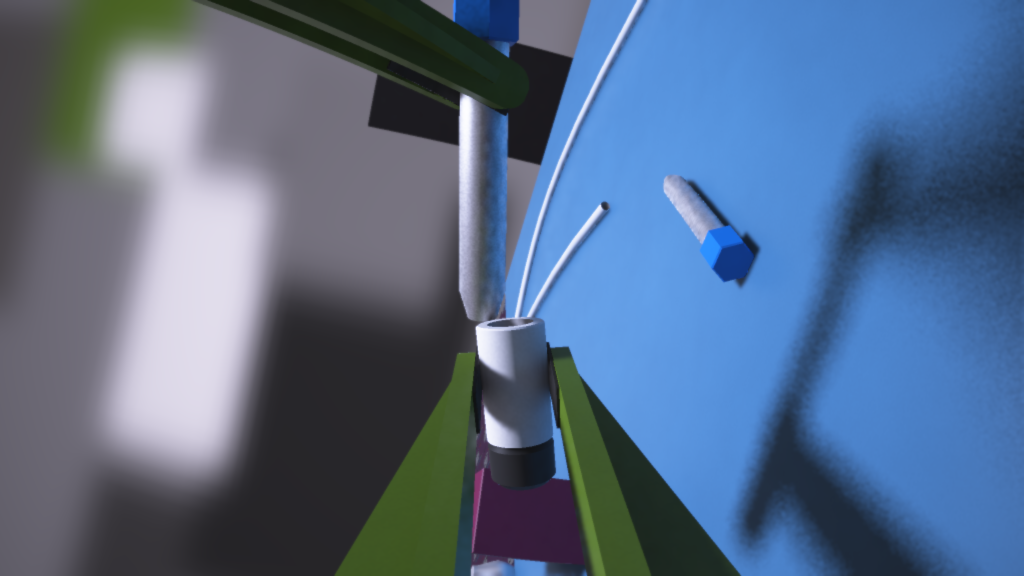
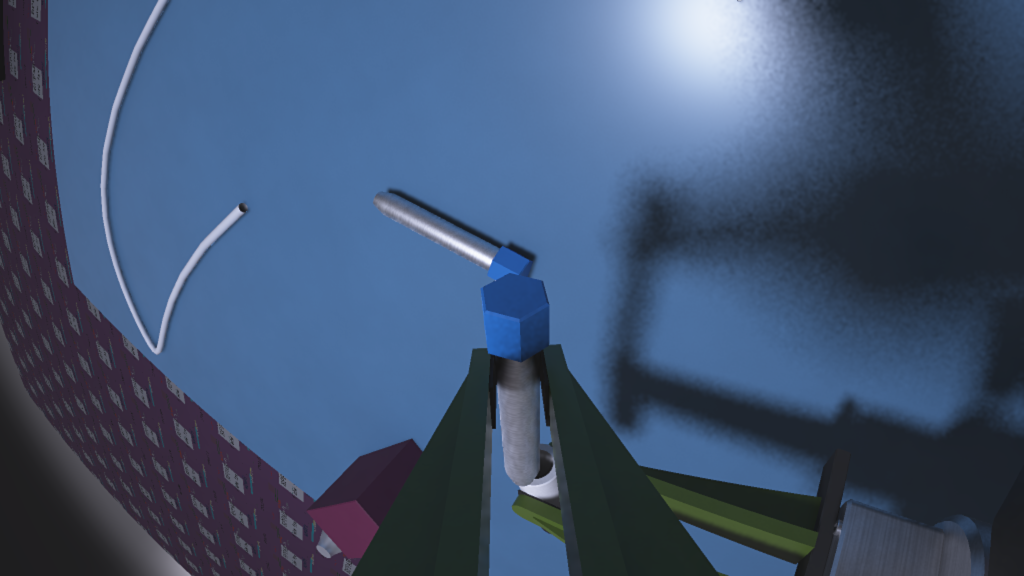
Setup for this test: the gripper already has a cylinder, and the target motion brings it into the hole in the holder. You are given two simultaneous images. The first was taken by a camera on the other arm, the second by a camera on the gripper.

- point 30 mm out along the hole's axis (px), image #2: [512, 409]
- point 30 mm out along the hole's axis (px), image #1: [498, 194]
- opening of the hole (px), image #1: [510, 322]
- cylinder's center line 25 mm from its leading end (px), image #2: [520, 431]
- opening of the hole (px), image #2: [536, 464]

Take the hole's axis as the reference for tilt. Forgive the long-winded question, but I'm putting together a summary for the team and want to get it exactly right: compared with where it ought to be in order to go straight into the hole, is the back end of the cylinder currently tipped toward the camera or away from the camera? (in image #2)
Toward
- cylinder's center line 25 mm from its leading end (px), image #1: [482, 211]
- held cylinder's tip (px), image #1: [482, 316]
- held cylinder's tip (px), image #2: [522, 476]
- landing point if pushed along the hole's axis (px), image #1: [483, 324]

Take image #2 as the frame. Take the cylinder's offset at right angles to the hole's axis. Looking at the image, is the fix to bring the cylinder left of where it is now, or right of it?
The fix is to bring it right.

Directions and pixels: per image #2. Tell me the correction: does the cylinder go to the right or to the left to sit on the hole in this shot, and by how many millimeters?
To the right, 5.5 millimeters

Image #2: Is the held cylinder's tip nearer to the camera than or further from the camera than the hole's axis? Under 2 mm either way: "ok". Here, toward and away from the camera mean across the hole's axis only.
nearer

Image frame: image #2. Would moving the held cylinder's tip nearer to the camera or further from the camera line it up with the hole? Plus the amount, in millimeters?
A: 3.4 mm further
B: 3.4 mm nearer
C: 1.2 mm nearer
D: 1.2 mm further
A

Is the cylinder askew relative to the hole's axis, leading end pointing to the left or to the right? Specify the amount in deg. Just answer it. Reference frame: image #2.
11.4° left

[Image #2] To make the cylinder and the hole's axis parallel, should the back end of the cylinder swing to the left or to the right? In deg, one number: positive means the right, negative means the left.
-11.4
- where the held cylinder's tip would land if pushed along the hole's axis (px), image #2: [524, 479]
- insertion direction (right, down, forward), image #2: [0.25, 0.73, 0.64]

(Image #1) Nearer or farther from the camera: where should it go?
nearer

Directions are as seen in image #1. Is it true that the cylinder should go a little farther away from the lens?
No
